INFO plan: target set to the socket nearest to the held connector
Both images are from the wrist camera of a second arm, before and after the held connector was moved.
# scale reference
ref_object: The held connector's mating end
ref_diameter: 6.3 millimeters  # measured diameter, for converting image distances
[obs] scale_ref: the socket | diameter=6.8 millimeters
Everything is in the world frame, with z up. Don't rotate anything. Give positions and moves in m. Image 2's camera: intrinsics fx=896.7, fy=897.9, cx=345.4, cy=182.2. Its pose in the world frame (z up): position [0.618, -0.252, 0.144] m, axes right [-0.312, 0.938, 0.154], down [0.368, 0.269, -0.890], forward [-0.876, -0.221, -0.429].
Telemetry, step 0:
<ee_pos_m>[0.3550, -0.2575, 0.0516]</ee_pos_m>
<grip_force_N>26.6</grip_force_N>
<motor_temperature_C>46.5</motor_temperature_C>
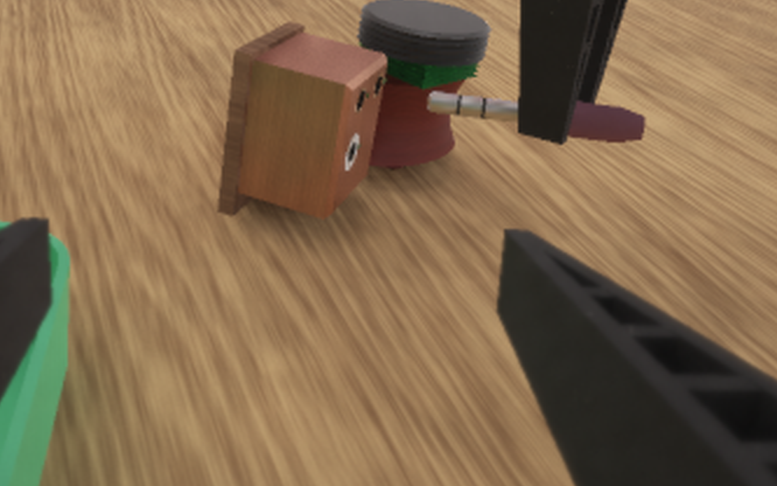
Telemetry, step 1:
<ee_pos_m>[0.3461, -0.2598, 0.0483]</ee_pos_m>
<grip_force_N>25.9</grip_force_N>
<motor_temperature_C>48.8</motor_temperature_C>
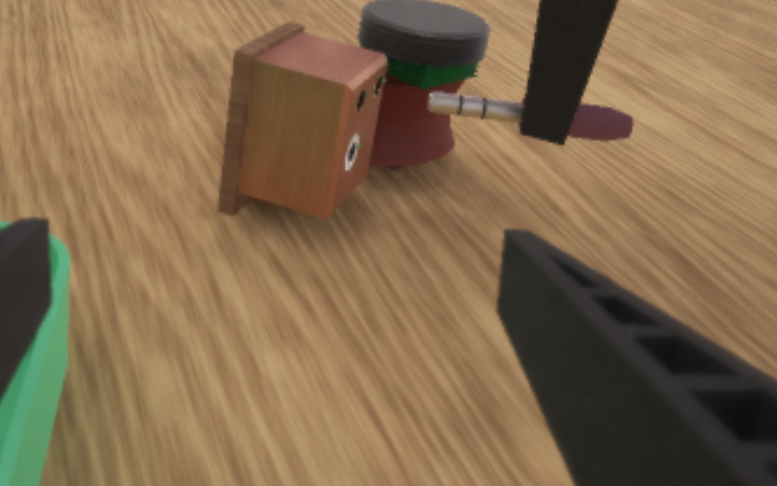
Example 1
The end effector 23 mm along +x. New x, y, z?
[0.3691, -0.2598, 0.0483]

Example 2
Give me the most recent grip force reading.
25.9 N

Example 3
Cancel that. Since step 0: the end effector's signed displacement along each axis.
[-0.0089, -0.0023, -0.0033]
